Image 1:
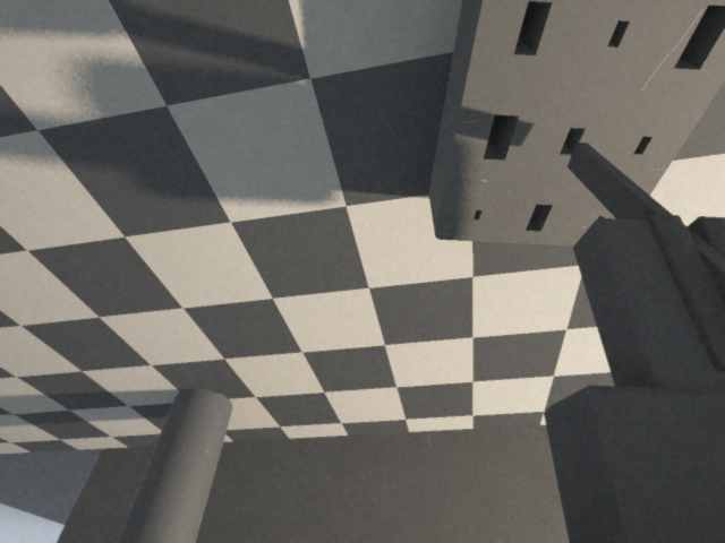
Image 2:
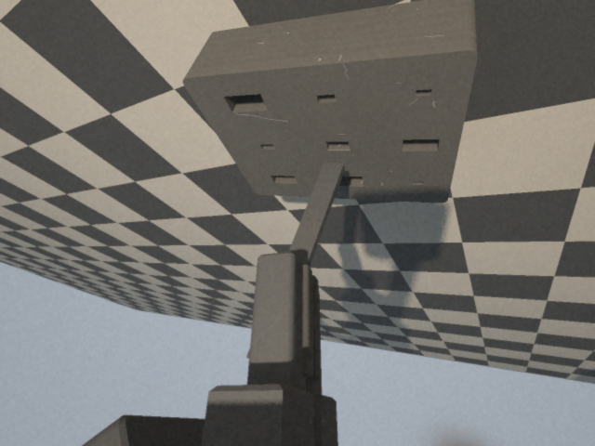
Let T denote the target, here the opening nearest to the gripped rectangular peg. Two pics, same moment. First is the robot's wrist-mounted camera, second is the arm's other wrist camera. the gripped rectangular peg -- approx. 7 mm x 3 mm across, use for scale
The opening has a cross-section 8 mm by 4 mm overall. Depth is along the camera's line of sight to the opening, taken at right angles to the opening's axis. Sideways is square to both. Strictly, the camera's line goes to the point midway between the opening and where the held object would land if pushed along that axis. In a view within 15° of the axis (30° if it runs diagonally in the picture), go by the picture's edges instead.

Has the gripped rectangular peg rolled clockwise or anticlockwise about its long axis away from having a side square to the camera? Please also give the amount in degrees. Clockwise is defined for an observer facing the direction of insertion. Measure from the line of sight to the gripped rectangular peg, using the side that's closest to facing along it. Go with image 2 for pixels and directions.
anticlockwise, 23°
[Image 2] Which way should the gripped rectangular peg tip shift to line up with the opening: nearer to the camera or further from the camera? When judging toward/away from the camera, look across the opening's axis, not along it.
nearer
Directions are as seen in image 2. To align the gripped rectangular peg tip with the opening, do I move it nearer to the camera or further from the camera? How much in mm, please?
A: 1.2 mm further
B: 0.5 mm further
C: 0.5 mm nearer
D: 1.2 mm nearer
D
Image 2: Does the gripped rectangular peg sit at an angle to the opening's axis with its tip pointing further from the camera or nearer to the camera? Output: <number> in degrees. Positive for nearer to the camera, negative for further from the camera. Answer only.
3
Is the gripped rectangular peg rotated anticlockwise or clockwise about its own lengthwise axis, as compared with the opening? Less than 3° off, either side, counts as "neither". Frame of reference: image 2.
neither
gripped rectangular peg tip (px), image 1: [576, 155]
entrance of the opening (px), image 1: [571, 142]
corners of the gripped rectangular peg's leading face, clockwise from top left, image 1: [576, 142], [587, 142], [577, 167], [566, 166]
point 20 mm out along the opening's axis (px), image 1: [599, 179]
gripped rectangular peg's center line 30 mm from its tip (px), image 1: [633, 208]
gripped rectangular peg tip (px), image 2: [334, 165]
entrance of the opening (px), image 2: [337, 146]
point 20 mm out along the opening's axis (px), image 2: [327, 192]
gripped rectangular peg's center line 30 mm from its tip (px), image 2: [305, 240]
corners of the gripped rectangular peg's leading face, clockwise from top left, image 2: [324, 161], [343, 163], [345, 169], [326, 166]
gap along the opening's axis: 7.7 mm
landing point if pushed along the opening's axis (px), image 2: [338, 148]
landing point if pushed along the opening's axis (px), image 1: [567, 141]
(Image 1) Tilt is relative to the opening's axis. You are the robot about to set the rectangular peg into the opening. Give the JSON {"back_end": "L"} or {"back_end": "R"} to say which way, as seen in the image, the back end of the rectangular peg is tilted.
{"back_end": "R"}
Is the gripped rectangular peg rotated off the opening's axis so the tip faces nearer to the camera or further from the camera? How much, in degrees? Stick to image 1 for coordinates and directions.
further, 5°
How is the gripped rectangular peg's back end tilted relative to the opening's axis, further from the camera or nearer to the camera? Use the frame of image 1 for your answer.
nearer
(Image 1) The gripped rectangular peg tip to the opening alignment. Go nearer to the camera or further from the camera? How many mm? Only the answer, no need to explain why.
further, 0.9 mm
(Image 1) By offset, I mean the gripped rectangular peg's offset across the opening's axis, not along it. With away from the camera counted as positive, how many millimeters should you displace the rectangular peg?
0.9 mm
